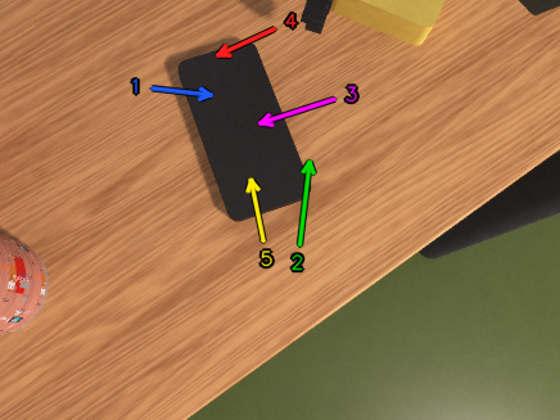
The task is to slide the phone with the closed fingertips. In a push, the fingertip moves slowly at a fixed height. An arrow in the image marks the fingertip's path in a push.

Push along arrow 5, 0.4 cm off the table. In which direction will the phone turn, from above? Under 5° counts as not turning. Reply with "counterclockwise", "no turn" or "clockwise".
no turn

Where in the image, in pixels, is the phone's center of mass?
[242, 128]

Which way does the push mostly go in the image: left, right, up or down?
up

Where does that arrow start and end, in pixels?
From [263, 240] to [251, 180]
